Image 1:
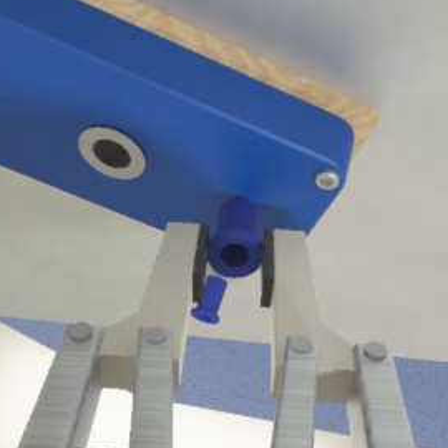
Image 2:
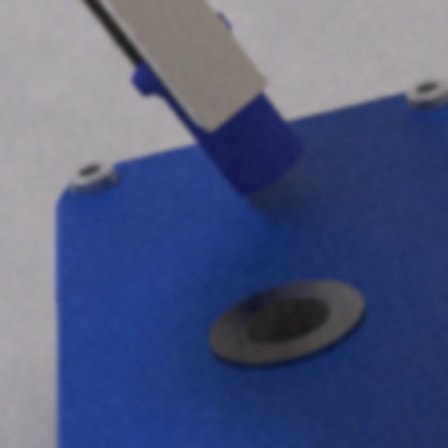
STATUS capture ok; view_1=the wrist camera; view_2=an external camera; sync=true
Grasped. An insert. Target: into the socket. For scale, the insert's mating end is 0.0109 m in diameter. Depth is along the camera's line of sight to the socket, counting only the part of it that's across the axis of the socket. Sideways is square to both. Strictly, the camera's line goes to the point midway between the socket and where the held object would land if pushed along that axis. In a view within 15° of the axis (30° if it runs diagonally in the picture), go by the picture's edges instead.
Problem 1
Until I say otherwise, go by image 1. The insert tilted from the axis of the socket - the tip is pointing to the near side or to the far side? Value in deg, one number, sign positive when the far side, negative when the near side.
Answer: 22
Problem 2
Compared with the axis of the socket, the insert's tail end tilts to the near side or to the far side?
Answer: Near side
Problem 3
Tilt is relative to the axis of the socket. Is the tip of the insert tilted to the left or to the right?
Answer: The tip is tilted to the left.
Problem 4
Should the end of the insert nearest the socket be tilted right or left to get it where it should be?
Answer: right
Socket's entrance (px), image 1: [111, 154]
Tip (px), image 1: [237, 214]
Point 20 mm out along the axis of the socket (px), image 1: [84, 207]
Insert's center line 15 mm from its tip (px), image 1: [235, 243]
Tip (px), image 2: [270, 169]
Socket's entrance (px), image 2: [286, 320]
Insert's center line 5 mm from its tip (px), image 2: [248, 140]
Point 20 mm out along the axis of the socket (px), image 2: [245, 178]
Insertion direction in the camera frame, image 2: [0.20, 0.85, 0.49]
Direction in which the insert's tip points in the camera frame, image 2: [0.55, 0.74, 0.38]
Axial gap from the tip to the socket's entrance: 0.22 cm
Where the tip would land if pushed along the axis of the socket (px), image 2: [275, 184]
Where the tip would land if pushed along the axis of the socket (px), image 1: [239, 208]
